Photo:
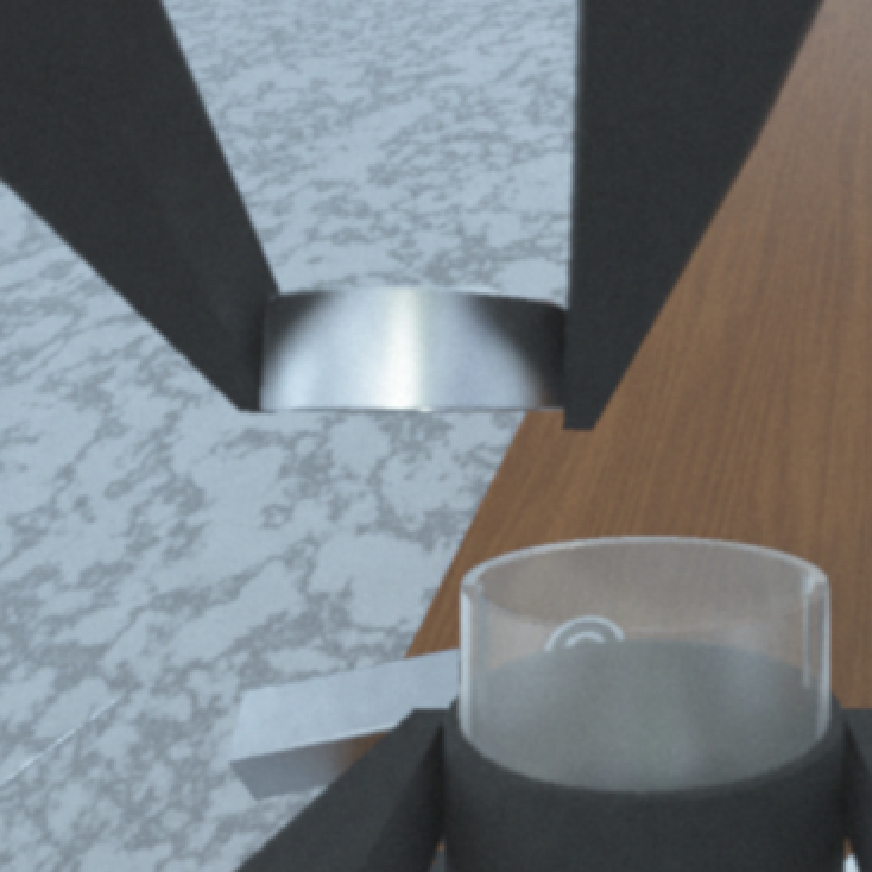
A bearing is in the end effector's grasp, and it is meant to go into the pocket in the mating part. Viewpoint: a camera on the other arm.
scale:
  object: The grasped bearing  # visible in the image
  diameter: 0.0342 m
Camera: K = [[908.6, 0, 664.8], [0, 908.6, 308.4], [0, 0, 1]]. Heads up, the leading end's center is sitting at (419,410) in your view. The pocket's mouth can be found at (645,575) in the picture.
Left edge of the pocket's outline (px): (479,582)
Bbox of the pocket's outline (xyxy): [479, 540, 810, 626]
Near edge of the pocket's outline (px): (671,626)
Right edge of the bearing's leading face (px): (565,409)
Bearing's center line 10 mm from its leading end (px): (422,325)
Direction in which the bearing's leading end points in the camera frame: [0.00, 0.99, -0.13]
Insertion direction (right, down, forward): [0.00, 1.00, -0.04]
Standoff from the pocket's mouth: 17 mm
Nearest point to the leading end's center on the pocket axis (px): (645,417)
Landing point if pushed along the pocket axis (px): (418,553)

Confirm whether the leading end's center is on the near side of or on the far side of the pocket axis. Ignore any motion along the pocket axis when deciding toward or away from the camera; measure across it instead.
Far side

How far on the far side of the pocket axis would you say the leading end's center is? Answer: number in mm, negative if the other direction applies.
14

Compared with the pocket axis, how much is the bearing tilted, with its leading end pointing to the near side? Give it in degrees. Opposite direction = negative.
5

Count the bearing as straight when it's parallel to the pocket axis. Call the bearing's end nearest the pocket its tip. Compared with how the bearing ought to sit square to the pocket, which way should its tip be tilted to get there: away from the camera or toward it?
Away from the camera
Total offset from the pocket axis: 29 mm
